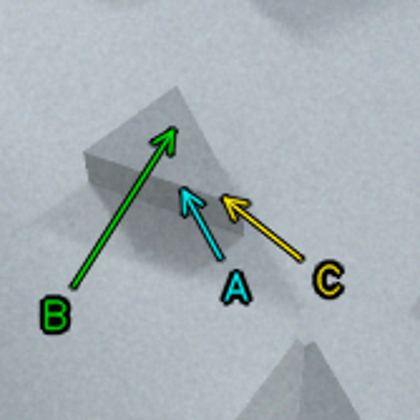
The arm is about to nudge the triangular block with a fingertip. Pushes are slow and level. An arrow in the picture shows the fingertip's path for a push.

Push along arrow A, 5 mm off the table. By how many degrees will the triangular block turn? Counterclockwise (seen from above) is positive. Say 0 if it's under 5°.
26
